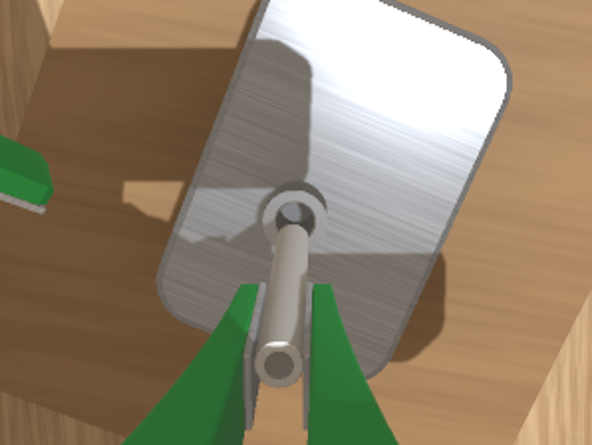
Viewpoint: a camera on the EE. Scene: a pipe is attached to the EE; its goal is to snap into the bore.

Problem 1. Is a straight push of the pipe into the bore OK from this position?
Yes. It's lined up and straight, so slide it straight in.
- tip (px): (292, 239)
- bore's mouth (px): (295, 222)
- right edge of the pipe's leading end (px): (308, 239)
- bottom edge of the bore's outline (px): (295, 240)
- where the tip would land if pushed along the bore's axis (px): (295, 222)
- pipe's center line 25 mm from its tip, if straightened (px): (288, 275)
